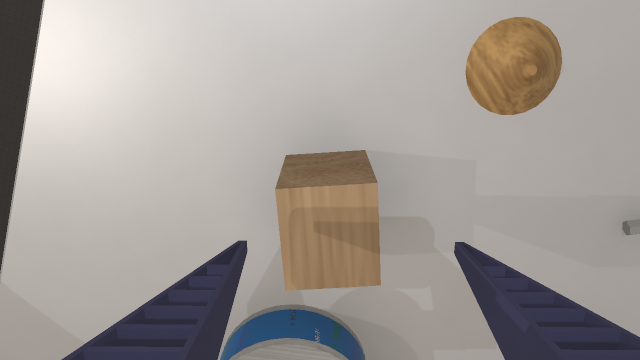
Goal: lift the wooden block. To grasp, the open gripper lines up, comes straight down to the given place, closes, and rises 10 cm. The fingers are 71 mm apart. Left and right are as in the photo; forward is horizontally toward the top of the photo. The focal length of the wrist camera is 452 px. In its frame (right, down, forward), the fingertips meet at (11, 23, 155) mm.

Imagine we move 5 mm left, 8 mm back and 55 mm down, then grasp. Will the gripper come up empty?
No.
